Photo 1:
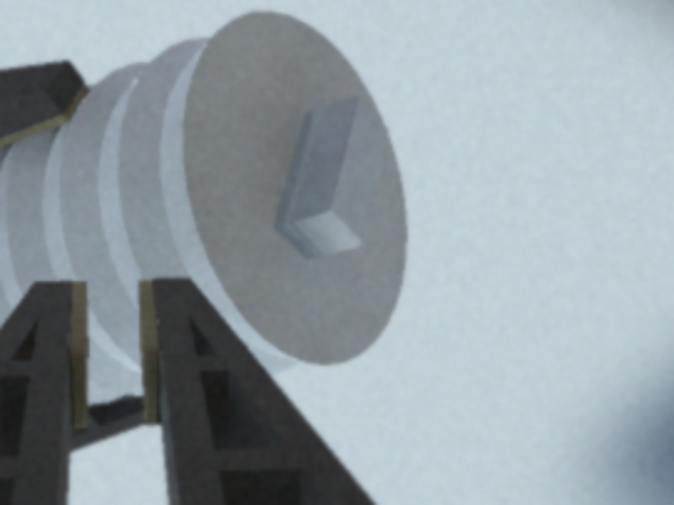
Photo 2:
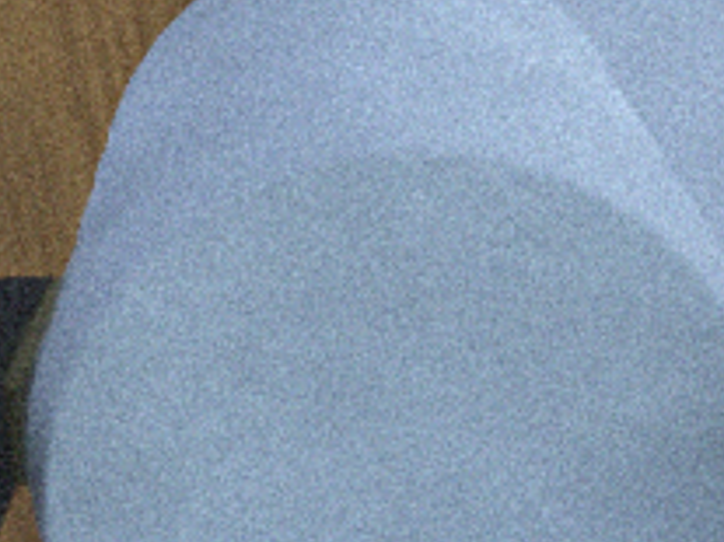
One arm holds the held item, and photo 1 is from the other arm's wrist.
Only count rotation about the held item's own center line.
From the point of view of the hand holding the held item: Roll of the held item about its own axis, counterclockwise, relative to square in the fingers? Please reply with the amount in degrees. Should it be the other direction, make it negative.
-11

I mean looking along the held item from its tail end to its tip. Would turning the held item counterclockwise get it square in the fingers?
yes

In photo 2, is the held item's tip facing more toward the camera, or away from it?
away

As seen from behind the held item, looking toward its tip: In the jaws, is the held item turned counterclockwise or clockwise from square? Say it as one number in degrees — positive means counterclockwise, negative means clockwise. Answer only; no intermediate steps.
-11

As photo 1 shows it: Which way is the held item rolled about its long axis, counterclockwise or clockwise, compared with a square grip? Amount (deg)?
11° counterclockwise
